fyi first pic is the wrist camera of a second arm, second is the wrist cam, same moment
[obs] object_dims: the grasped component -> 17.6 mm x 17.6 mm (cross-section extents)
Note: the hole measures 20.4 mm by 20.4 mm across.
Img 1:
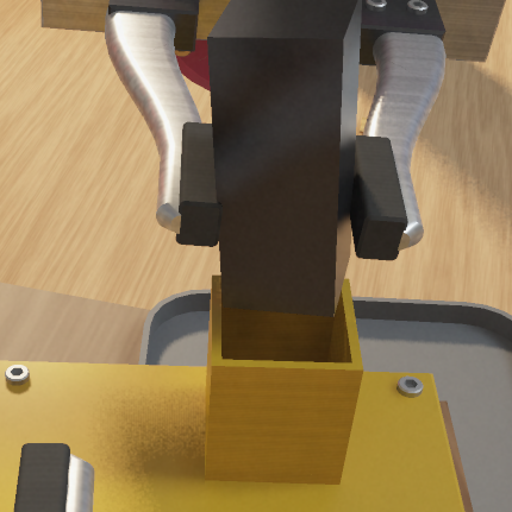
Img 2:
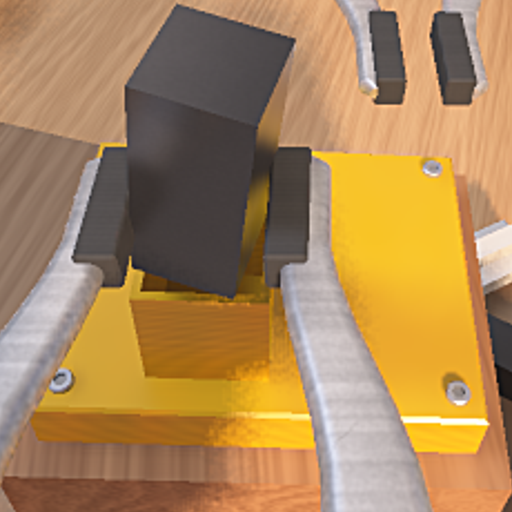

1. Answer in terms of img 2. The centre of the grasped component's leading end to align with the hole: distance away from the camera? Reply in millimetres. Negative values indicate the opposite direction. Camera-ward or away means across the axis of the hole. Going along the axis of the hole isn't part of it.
3

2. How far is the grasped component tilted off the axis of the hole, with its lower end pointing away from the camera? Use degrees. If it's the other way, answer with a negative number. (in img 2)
4

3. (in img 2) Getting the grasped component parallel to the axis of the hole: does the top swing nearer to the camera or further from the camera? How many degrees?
Further, 4 deg

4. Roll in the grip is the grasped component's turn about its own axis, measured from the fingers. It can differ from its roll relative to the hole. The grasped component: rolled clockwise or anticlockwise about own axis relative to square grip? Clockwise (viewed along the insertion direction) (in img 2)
Clockwise

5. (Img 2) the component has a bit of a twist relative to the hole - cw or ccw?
cw

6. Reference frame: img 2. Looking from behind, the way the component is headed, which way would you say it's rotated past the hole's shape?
Clockwise.

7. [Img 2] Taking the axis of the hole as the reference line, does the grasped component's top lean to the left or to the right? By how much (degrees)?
Right, 5 deg

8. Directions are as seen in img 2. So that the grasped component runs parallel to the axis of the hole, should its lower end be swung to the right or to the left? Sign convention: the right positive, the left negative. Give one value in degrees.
5

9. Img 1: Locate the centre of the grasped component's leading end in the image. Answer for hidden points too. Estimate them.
(287, 280)

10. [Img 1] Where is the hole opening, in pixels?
(283, 320)

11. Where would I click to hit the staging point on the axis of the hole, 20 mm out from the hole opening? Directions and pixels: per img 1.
(296, 216)

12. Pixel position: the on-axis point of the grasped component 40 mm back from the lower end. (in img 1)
(287, 34)

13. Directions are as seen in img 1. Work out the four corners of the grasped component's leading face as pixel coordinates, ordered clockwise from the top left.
(246, 248), (350, 255), (334, 317), (222, 307)

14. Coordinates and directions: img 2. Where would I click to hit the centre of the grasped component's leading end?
(201, 241)

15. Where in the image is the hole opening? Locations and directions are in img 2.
(207, 245)

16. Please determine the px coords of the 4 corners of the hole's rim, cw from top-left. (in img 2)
(158, 198), (267, 203), (260, 295), (140, 291)

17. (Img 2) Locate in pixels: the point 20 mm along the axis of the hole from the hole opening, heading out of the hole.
(201, 170)

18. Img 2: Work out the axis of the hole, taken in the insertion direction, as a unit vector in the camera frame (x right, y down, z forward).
[-0.06, 0.70, 0.71]

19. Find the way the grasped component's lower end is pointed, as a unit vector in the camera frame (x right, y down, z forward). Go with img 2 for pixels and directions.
[-0.16, 0.65, 0.74]

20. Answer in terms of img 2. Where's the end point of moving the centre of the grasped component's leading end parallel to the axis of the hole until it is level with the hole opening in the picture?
(203, 260)

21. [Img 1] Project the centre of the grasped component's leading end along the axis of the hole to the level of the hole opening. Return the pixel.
(284, 307)
